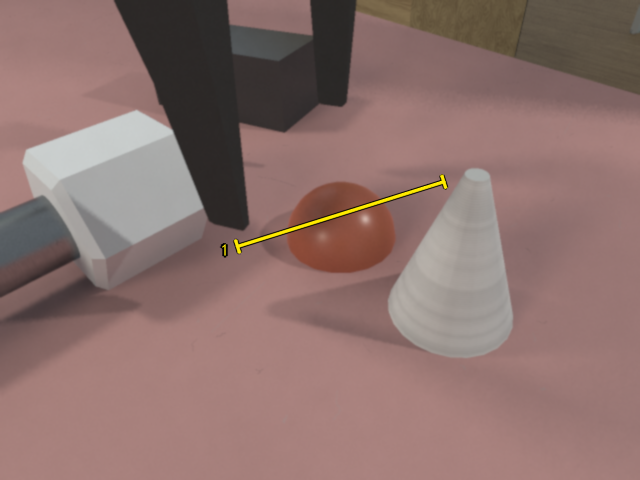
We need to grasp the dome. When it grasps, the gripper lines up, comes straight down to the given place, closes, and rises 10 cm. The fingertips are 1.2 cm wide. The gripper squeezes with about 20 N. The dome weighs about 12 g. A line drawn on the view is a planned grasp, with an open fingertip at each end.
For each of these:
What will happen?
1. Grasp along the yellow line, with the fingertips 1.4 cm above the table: It slips out of the fingers as they lift.
